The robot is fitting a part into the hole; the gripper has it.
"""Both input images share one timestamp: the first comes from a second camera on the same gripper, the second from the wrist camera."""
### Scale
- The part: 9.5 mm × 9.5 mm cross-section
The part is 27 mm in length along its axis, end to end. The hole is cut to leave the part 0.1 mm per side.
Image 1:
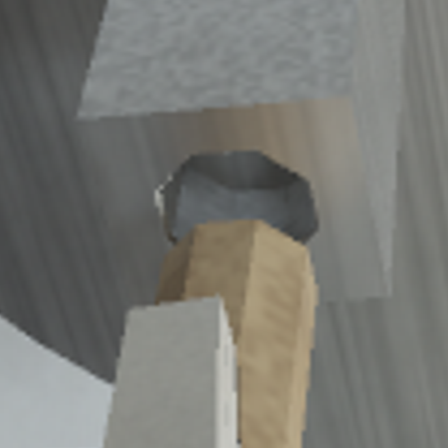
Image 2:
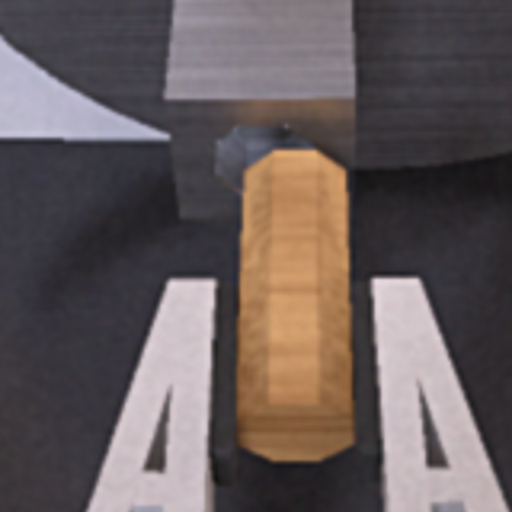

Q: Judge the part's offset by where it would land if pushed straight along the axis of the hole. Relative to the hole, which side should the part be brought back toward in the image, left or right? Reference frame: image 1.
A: Left
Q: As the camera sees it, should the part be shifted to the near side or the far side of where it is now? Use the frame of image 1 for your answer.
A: the near side
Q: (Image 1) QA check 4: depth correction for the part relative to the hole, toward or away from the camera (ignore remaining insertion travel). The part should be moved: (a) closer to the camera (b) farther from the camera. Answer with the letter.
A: a
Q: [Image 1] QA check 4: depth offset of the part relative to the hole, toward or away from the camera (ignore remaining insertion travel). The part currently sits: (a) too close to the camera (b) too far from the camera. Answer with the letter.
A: b
